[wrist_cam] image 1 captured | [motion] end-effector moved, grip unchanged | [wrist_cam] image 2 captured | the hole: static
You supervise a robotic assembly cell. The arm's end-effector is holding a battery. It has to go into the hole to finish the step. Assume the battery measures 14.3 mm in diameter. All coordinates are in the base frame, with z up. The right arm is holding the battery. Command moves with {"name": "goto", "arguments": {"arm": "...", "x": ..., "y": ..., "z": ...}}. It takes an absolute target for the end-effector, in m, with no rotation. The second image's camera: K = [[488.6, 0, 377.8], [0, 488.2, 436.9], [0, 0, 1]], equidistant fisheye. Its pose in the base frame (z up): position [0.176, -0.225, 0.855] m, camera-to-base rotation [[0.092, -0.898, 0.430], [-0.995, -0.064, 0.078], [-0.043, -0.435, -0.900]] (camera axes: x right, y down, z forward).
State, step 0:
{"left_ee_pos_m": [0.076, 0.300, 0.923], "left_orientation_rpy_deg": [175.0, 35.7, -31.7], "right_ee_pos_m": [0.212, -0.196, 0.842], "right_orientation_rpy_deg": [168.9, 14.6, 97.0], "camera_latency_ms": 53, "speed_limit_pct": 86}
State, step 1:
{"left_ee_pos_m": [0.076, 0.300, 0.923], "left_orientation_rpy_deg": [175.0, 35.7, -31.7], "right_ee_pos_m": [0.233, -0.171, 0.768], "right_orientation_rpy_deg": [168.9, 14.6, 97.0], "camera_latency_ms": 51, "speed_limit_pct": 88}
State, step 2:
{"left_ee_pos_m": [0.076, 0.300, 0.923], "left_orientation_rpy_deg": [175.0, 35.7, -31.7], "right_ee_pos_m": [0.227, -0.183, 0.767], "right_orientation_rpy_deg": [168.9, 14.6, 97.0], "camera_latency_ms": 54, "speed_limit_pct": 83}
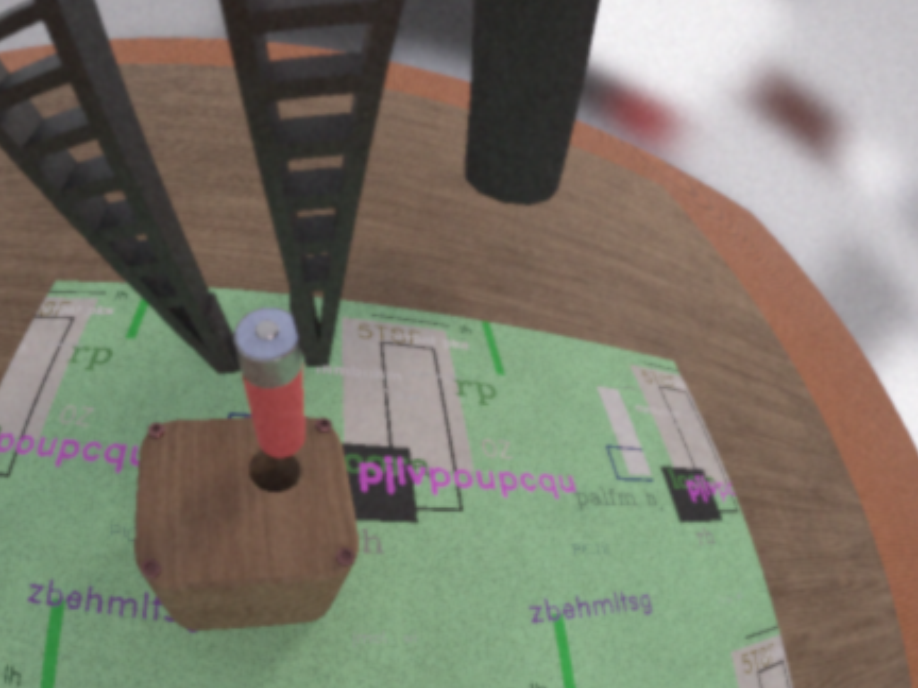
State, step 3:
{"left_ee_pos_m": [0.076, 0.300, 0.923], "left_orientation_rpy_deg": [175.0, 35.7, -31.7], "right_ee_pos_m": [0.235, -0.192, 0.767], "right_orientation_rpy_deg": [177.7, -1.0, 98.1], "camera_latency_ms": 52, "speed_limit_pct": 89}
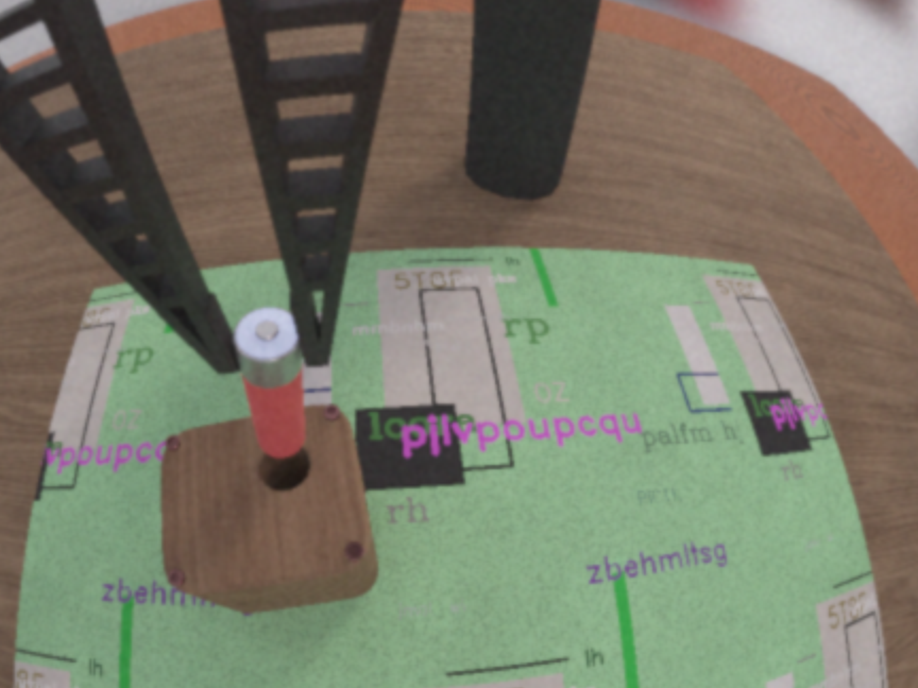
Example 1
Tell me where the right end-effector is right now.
[0.235, -0.192, 0.767]
